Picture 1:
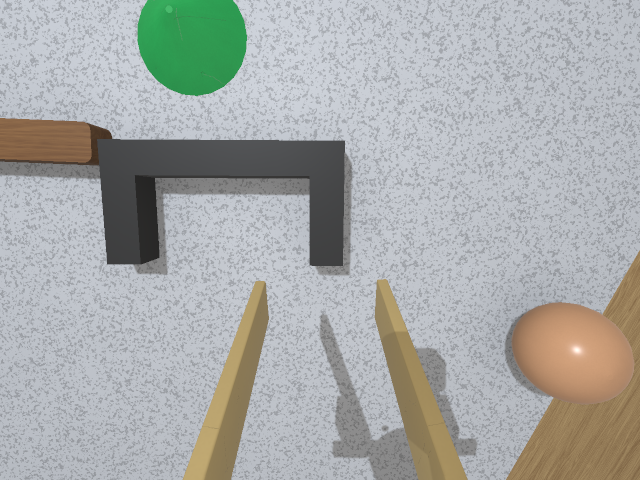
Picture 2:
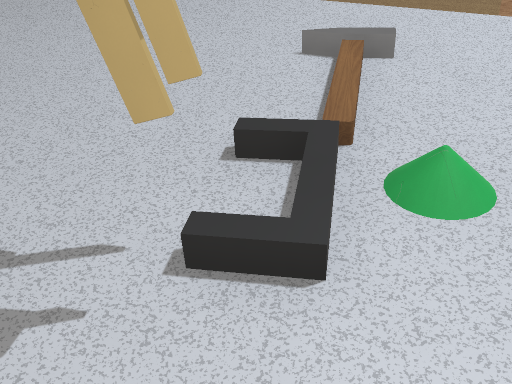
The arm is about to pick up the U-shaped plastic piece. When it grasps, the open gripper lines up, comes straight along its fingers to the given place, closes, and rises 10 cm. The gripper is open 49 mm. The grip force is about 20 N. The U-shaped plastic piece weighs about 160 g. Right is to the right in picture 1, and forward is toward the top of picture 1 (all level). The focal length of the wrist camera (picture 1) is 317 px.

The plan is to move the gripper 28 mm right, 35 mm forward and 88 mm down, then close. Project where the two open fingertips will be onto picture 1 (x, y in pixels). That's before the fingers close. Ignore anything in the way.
(325, 214) and (394, 213)

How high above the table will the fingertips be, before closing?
16 mm

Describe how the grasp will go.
A finger hits the U-shaped plastic piece on the way in.

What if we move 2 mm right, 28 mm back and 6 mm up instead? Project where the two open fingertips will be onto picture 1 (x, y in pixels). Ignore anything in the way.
(270, 364) and (380, 362)

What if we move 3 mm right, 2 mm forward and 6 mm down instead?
(275, 291) and (378, 290)

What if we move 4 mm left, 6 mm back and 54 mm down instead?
(274, 282) and (353, 281)

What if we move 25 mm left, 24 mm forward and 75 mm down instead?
(247, 231) and (319, 230)
